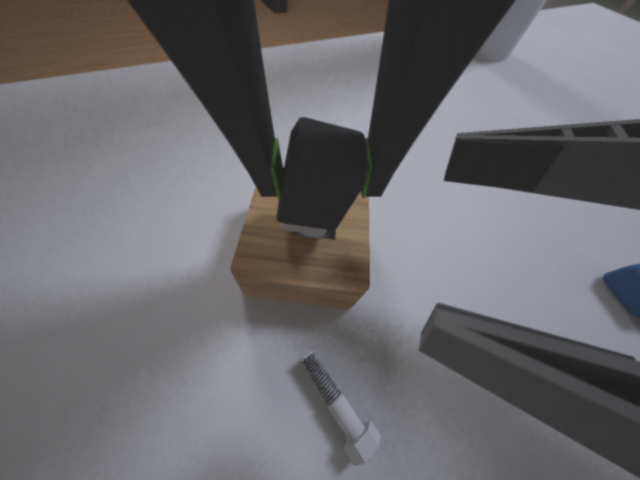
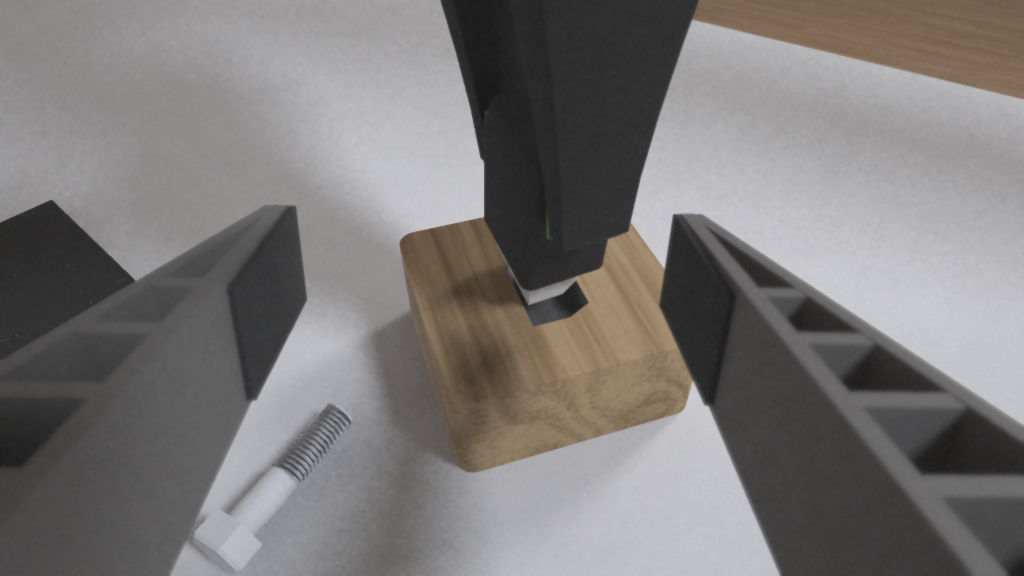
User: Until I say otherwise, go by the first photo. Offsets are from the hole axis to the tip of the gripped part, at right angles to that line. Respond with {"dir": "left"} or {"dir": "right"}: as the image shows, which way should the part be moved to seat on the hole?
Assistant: {"dir": "right"}

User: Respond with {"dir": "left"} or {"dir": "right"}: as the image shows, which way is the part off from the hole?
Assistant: {"dir": "left"}

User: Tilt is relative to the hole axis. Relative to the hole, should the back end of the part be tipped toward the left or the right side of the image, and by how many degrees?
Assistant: Toward the left side, 9 degrees

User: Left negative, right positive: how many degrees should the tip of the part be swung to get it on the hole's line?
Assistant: 9°

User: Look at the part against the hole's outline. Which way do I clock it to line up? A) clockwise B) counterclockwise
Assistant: A
